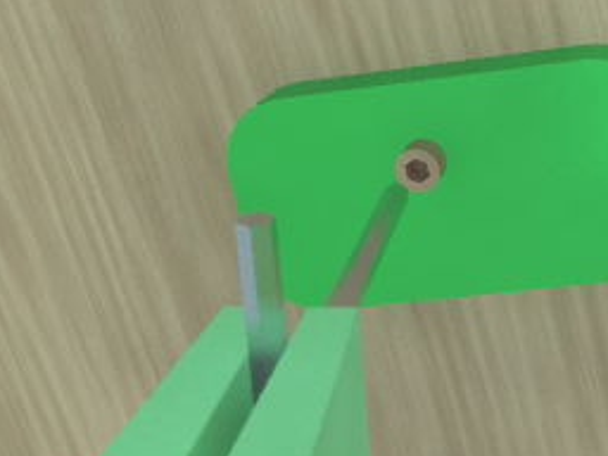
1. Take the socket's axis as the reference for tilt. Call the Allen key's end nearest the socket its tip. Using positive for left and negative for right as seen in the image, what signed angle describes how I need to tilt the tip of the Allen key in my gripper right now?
-5°
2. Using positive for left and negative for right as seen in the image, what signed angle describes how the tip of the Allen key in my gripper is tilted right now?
5°
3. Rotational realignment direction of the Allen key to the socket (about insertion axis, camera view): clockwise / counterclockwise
counterclockwise
